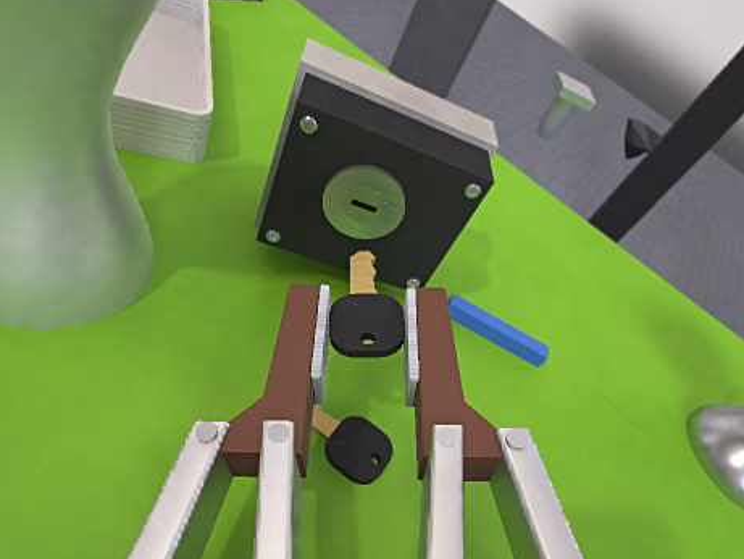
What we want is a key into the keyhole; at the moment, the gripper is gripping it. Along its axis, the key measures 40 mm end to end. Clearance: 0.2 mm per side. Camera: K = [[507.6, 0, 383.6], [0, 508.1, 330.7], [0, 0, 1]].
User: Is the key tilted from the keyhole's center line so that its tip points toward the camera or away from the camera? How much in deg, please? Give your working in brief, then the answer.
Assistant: If it were straight, the key would be seen about 40° from end-on
It's seen about 42° from end-on
Its tail end leans 42 - 40 = 2° away from the camera, so its tip points toward the camera
So: Toward, 2°
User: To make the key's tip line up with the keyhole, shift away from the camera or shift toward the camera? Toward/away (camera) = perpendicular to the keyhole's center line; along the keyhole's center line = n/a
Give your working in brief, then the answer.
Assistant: Tip at x=364, y=253, keyhole at x=363, y=205
Gap along the axis ≈ 28.1 mm
Pushed straight in, it lands at x=368, y=201
Its miss has a component of 5.3 px toward the camera
Scale that way ≈ 2.4 px/mm
Offset = 5.3 / 2.4 = 2.2 mm
So: Away
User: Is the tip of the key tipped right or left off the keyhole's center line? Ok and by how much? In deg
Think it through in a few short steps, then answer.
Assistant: Tip at x=364, y=253
30 mm back along its center line: x=367, y=326
If it were straight, that would be at x=357, y=324
The difference has a component of 9.4 px right
At about 3.63 px/mm, that's 9.4 / 3.63 = 2.6 mm
Its tail end leans asin(2.6 / 30) = 5° that way, so its tip points left
So: Left, 5°
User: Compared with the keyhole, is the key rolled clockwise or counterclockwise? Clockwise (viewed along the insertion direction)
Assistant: Counterclockwise
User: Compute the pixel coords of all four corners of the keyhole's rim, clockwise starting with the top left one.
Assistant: x=352, y=198, x=377, y=207, x=374, y=213, x=350, y=204
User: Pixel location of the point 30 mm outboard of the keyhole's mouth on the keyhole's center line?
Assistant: x=358, y=262
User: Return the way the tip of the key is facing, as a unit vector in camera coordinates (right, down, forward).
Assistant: [-0.05, -0.77, 0.64]
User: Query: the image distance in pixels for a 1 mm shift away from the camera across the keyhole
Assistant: 2.4
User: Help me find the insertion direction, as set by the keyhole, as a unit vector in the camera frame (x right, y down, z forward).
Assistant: [0.03, -0.75, 0.66]
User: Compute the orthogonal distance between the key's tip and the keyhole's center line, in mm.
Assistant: 2.7 mm
